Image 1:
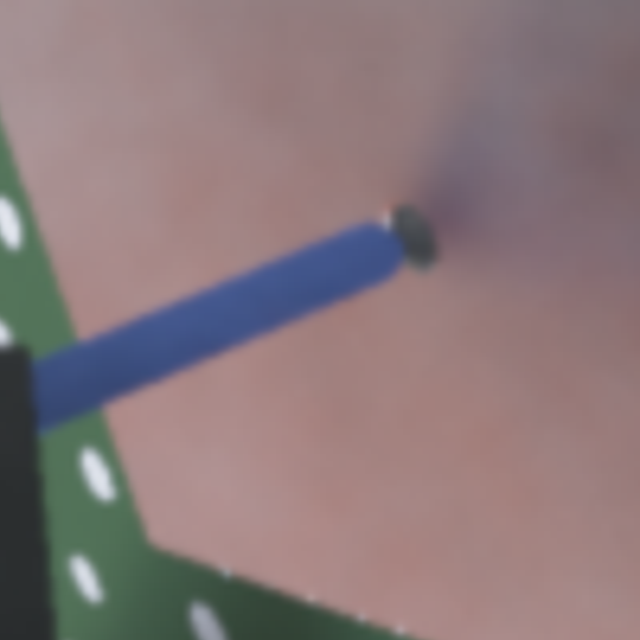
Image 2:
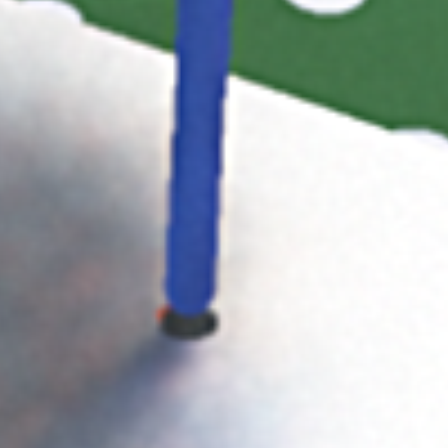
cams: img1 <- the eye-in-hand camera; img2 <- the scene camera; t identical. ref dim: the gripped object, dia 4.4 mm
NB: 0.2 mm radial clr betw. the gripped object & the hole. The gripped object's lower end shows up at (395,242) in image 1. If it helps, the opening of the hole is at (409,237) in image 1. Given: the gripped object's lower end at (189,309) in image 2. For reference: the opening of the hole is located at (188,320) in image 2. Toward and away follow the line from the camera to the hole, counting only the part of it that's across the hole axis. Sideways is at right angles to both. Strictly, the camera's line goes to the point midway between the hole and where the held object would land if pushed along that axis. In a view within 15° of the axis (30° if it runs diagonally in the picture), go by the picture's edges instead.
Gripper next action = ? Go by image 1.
It's lined up and straight, so slide it straight in.
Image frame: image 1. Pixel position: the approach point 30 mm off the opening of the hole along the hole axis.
(45,394)
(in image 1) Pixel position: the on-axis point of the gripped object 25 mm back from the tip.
(94,372)
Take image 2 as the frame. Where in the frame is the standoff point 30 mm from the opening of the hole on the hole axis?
(202,26)
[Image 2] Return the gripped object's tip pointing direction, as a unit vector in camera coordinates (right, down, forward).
[0.03, 0.85, 0.52]
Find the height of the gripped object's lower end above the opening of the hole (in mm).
1.2 mm
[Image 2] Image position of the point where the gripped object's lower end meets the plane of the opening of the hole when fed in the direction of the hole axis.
(188,321)
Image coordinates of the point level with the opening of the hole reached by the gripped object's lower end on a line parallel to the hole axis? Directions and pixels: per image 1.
(409,236)
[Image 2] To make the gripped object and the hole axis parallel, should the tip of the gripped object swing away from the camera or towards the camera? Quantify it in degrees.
0°
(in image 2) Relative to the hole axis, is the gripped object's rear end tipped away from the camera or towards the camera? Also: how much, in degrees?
0°
